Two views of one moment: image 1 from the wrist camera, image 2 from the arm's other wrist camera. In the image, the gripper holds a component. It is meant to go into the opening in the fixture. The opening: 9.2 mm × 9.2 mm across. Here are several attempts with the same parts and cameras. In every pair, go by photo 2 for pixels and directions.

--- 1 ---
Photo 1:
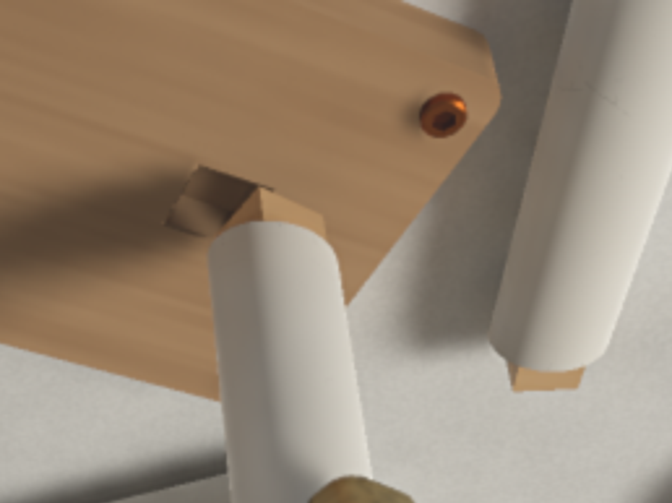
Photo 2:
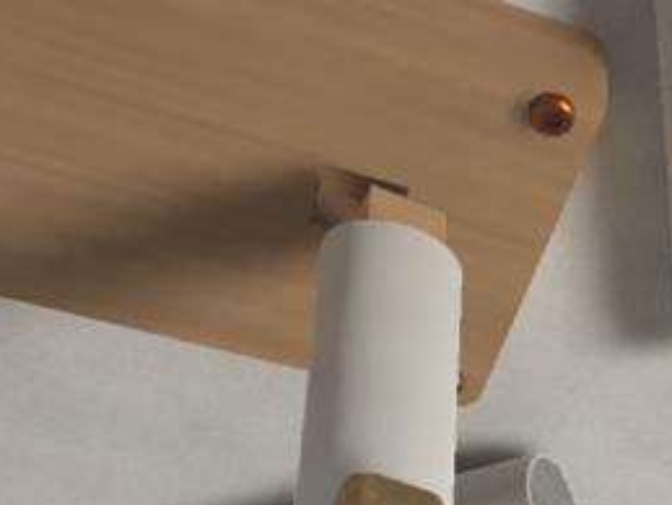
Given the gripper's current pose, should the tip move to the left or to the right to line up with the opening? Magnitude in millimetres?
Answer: Left, 4.4 mm
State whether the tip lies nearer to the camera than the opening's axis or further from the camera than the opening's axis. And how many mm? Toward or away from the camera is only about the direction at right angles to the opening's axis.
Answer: Nearer, 3.7 mm
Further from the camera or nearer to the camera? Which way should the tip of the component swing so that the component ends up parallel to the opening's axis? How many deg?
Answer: Further, 2 degrees
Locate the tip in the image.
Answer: (395, 223)

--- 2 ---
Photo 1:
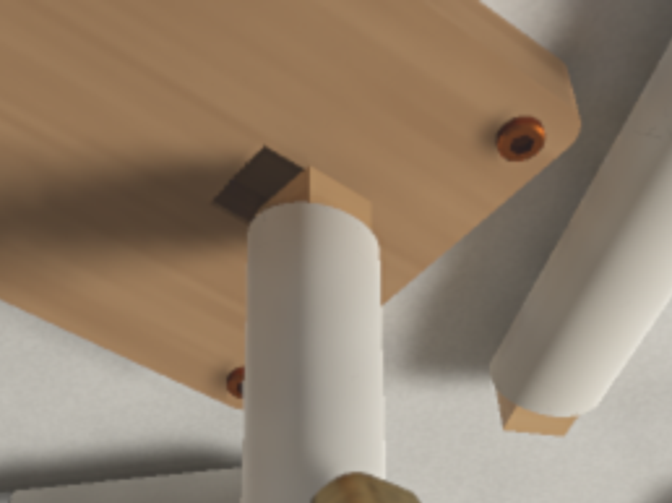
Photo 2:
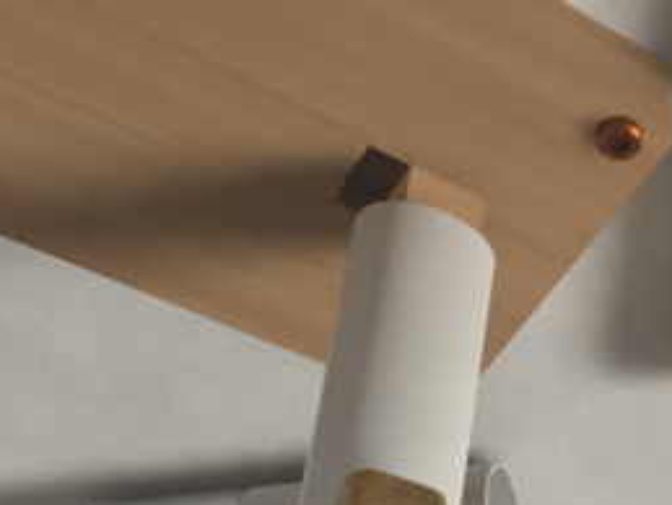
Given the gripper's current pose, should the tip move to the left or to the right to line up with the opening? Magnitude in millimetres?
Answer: Left, 4.7 mm
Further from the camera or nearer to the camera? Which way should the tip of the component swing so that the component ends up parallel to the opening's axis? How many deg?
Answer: Further, 7 degrees
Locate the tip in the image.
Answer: (432, 202)
